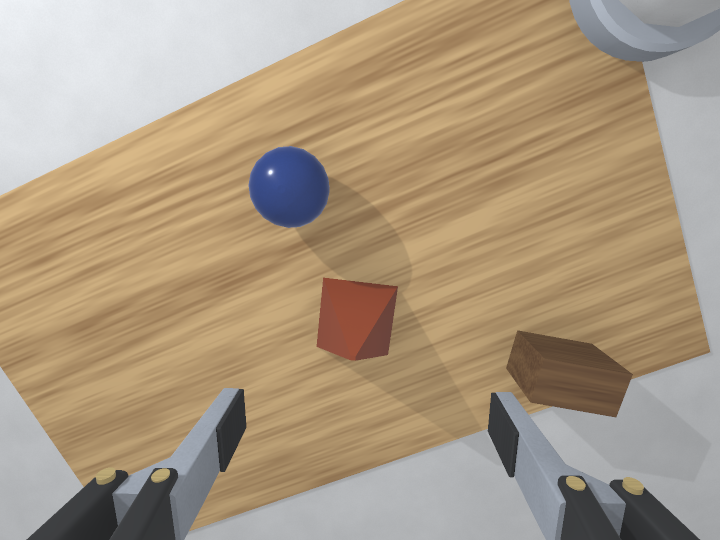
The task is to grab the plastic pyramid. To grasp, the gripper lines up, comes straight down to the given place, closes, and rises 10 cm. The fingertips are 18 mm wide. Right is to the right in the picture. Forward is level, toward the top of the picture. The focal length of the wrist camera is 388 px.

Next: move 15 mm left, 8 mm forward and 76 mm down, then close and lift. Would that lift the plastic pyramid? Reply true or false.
true

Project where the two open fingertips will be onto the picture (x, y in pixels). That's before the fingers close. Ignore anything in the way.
[259, 320] and [424, 322]
